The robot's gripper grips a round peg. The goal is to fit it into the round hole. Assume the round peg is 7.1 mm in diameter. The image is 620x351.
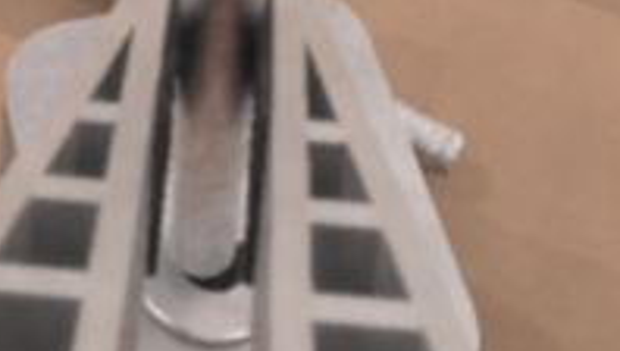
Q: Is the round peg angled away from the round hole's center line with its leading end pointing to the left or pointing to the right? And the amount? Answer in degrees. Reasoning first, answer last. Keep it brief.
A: Leading end at (202, 247)
30 mm back along its center line: (213, 108)
If it were straight, that would be at (243, 110)
The difference has a component of 29.3 px to the left
At about 10.85 px/mm, that's 29.3 / 10.85 = 2.7 mm
Its rear end leans asin(2.7 / 30) = 5° that way, so its leading end points to the right
So: Right, 5°
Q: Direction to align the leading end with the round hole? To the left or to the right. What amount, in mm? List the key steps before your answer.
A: Leading end at (202, 247), round hole at (213, 258)
Gap along the axis ≈ 2.3 mm
Pushed straight in, it lands at (199, 256)
Its miss has a component of 14.4 px to the left
Scale that way ≈ 9.32 px/mm
Offset = 14.4 / 9.32 = 1.5 mm
So: Right, 1.5 mm
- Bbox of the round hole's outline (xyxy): [180, 227, 247, 290]
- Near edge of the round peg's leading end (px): (192, 276)
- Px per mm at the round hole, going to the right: 9.3
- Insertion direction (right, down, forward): [-0.09, 0.58, 0.81]
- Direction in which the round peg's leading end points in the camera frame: [0.00, 0.59, 0.81]
